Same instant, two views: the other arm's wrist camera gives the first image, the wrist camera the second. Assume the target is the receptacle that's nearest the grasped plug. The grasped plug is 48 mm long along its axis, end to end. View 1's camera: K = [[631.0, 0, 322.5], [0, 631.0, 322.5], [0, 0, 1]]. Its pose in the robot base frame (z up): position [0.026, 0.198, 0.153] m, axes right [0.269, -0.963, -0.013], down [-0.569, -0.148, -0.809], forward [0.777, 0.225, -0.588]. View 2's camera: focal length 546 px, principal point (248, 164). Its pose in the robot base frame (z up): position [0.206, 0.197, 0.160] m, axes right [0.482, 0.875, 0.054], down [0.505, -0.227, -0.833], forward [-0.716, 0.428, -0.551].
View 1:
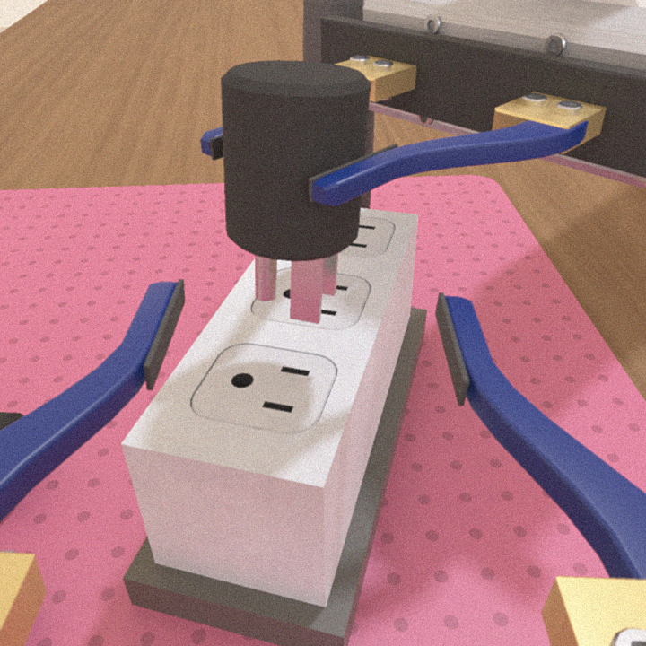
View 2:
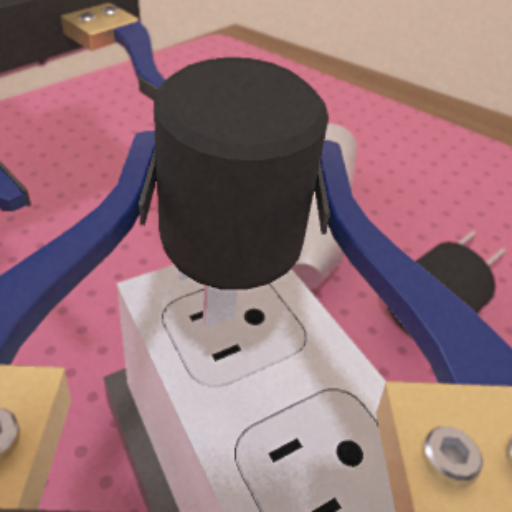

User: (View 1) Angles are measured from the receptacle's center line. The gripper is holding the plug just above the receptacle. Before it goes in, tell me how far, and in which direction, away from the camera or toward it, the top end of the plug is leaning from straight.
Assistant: 5 degrees, away from the camera

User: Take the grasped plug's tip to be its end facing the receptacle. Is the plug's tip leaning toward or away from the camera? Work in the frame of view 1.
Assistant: It's leaning toward the camera.

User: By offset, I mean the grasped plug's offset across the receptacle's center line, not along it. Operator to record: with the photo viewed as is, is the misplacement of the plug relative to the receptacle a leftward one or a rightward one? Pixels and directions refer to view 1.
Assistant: Rightward

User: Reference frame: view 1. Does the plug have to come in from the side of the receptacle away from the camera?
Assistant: Yes

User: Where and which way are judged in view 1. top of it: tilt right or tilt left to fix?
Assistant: left

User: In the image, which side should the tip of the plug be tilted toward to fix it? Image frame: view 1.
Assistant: Right
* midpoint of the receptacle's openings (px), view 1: (265, 384)
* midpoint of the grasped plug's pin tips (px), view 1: (291, 302)
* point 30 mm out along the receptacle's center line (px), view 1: (256, 274)
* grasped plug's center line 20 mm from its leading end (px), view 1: (293, 216)
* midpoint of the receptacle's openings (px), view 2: (233, 325)
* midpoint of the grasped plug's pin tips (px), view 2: (227, 288)
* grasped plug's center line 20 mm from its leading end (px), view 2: (232, 221)
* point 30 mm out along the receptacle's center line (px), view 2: (239, 230)
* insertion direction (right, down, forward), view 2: [-0.05, 0.83, 0.55]
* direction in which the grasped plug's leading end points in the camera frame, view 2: [-0.07, 0.77, 0.64]
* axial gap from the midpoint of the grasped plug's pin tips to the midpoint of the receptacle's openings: 20.3 mm
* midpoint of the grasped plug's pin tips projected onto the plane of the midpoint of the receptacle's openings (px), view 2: (224, 350)
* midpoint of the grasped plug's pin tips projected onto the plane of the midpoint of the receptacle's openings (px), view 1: (294, 373)
